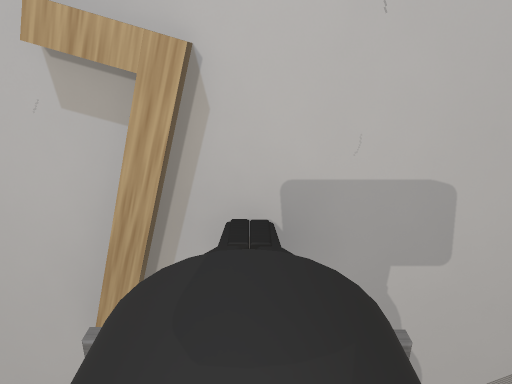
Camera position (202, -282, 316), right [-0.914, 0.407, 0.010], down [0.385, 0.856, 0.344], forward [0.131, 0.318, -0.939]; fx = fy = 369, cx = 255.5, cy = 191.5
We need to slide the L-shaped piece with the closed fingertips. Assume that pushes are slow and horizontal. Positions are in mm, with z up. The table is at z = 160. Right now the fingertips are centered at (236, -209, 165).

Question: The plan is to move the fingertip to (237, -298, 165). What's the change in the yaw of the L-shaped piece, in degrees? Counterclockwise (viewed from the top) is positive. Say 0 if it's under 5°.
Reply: 14
